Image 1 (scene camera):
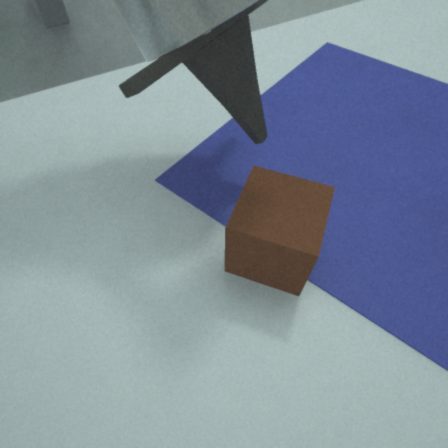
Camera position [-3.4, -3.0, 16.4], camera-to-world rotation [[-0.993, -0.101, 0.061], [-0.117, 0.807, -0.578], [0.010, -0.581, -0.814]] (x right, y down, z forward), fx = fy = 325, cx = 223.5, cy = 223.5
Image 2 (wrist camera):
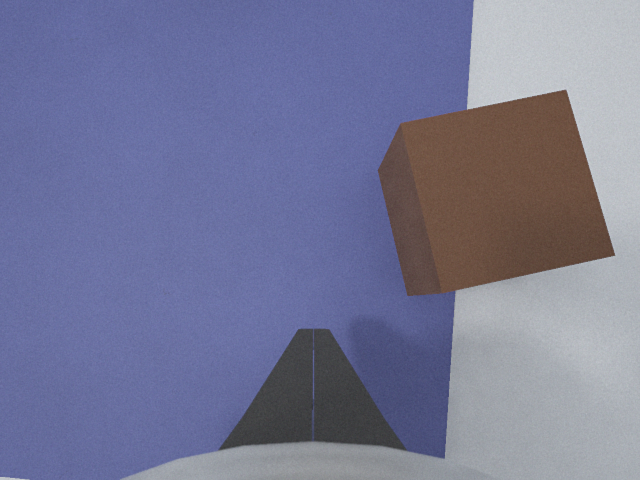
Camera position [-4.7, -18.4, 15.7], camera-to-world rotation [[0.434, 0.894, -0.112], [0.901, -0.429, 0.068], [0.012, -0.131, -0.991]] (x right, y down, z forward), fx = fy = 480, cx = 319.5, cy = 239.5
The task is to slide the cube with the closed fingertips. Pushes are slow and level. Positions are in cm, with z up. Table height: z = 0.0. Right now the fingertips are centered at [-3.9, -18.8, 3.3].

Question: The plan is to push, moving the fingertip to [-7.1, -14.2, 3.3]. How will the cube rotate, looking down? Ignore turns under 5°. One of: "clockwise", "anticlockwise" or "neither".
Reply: clockwise
